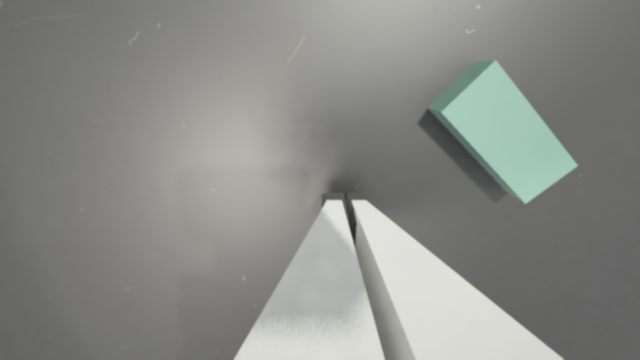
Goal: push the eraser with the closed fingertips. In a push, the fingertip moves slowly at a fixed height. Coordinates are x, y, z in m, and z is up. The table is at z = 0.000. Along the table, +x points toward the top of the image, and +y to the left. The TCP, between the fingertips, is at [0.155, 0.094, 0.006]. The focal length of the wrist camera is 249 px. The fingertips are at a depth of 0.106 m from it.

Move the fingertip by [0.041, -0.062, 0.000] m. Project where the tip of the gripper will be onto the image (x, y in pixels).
[521, 113]

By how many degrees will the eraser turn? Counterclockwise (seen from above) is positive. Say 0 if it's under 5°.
-49

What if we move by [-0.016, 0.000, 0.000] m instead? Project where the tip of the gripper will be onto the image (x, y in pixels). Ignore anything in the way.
[342, 244]

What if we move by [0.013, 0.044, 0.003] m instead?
[233, 186]

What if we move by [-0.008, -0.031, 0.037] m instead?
[456, 299]
